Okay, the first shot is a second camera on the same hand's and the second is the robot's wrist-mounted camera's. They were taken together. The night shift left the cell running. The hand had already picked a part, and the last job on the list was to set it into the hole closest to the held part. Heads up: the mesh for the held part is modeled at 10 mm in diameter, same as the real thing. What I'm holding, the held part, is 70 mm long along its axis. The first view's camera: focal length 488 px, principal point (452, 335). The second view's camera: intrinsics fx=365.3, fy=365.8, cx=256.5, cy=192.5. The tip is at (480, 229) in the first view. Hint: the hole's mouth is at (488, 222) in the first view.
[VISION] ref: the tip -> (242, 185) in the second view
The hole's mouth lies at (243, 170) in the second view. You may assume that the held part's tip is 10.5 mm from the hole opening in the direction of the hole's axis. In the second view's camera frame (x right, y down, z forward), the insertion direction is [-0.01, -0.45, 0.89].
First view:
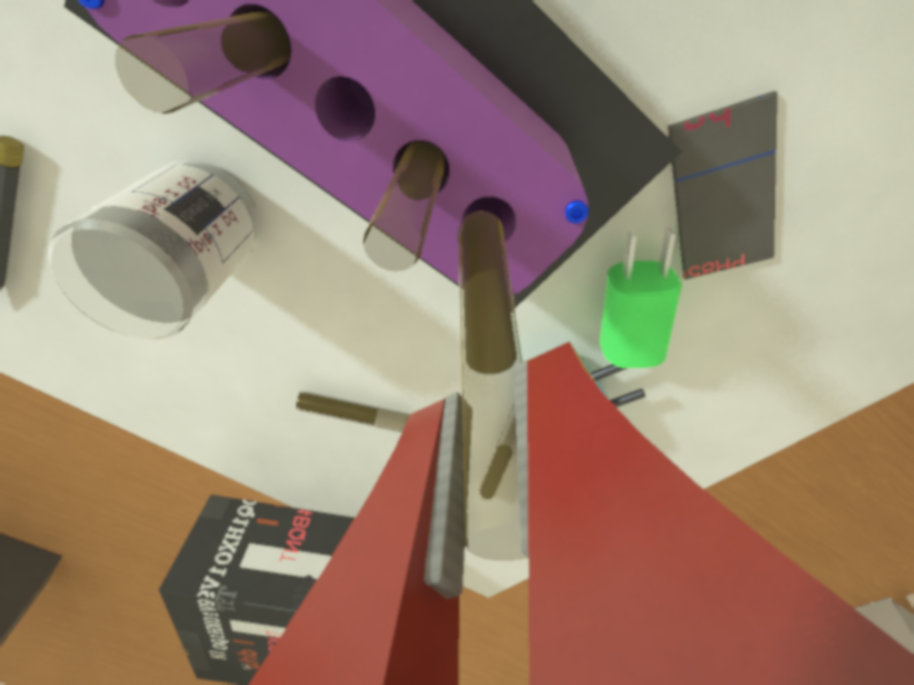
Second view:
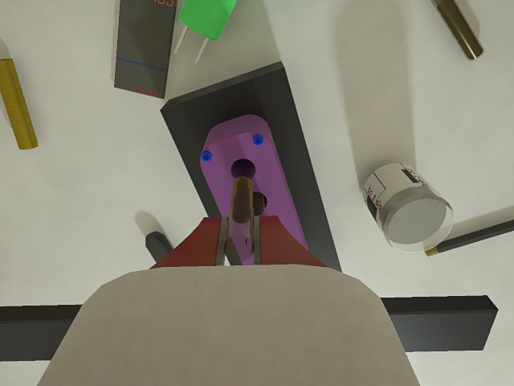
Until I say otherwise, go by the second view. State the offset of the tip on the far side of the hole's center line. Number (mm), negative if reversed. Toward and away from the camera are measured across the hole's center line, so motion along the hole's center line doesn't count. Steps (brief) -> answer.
The second view: tip at (242, 185), hole at (243, 170)
The first view: tip at (480, 229), hole at (488, 222)
Let g be the gap along the axis, d the offset away from the second view's camera, and s the offset to the right in the second view
s ≈ 0.2 mm
In the second view it looks 7.4 mm out along the axis: 0.4 g + 0.92 d = 7.4
In the first view it looks 1.5 mm out along the axis: 0.4 g - 0.8 d + 0.45 s = 1.5
Solving: g = 10.5 mm, d = 3.5 mm
So: 3.5
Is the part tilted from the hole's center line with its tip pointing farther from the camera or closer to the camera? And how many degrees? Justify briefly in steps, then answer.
Tip at (242, 185)
50 mm back along its center line: (240, 224)
If it were straight, that would be at (240, 240)
The difference has a component of 15.9 px closer to the camera
At about 2.19 px/mm, that's 15.9 / 2.19 = 7.3 mm
Its tail end leans asin(7.3 / 50) = 8° that way, so its tip points farther from the camera
So: 8° farther
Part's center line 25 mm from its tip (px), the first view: (486, 301)
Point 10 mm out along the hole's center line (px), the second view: (242, 178)
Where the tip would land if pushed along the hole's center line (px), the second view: (243, 176)
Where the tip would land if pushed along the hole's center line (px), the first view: (481, 210)
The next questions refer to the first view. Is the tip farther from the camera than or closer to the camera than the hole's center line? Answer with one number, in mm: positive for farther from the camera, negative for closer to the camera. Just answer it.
-2.9
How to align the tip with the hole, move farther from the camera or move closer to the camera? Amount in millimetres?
2.9 mm farther
